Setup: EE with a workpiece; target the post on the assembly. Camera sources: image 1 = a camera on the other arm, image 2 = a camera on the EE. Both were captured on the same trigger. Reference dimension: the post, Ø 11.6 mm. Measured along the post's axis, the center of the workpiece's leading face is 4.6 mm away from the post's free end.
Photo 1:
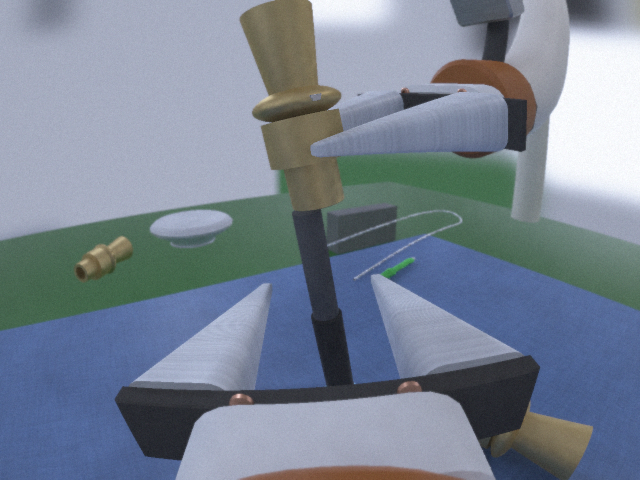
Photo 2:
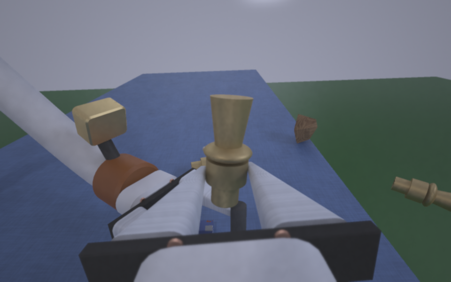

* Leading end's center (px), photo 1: (318, 203)
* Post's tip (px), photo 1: (306, 210)
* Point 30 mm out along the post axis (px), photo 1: (291, 134)
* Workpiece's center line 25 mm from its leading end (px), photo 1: (303, 135)
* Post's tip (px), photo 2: (238, 205)
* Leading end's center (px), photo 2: (224, 200)
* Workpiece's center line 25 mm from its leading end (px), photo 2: (226, 167)
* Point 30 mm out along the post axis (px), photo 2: (238, 166)
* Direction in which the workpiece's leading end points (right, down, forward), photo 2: [-0.06, 0.95, 0.30]
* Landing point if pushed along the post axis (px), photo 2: (224, 205)
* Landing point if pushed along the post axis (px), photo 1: (320, 214)
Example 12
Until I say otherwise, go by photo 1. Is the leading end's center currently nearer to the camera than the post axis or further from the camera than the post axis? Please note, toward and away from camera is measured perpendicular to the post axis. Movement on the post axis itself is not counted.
Nearer
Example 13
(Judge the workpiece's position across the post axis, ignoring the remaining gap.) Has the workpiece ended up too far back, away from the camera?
No
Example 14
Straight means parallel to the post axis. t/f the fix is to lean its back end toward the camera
true
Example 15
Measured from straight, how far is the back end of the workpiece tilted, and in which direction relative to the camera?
4°, away from the camera
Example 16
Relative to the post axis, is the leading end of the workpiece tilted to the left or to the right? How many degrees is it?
2° right
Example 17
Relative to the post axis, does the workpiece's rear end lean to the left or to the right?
Left
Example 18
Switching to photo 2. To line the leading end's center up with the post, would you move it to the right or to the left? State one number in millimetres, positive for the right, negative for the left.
+10
